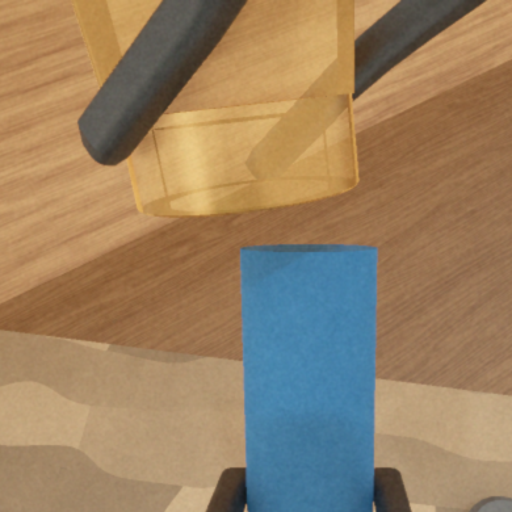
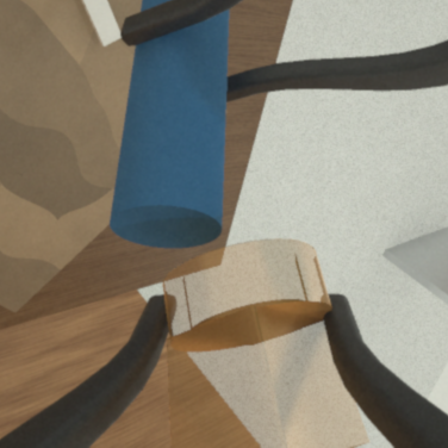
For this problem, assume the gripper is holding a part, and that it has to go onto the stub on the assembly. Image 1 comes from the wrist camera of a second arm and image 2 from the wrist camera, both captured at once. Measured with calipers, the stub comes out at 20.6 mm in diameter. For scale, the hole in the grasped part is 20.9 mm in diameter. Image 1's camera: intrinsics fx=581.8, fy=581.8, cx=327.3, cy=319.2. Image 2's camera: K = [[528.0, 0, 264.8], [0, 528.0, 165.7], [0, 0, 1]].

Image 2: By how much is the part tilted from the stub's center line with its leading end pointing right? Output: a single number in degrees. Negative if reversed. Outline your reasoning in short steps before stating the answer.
Leading end at (240, 269)
20 mm back along its center line: (265, 385)
If it were straight, that would be at (238, 388)
The difference has a component of 26.0 px right
At about 6.1 px/mm, that's 26.0 / 6.1 = 4.3 mm
Its rear end leans asin(4.3 / 20) = 12° that way, so its leading end points left
Answer: -12
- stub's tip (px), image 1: (309, 247)
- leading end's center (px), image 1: (250, 193)
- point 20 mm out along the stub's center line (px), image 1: (308, 108)
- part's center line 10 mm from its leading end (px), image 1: (237, 111)
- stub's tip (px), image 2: (166, 228)
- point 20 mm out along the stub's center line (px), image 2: (156, 339)
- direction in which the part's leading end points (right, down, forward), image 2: [-0.22, -0.86, 0.47]
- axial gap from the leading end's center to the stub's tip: 7.6 mm
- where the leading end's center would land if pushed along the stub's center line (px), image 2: (241, 230)
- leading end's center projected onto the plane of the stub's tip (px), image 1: (251, 253)
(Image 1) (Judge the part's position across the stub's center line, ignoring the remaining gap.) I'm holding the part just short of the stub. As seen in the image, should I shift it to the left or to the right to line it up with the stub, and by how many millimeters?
To the right, 8.0 mm
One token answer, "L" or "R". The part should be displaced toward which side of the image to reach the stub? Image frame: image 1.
R
